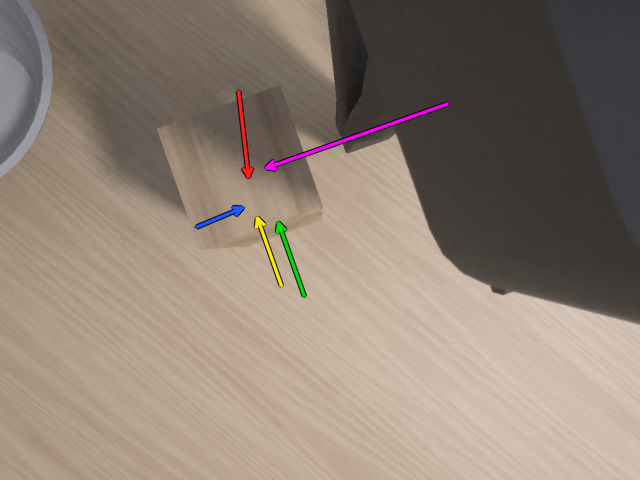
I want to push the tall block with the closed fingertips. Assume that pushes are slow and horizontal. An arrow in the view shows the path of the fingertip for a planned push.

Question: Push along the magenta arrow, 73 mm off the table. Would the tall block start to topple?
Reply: Yes.

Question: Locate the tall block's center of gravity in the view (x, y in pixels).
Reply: [259, 185]
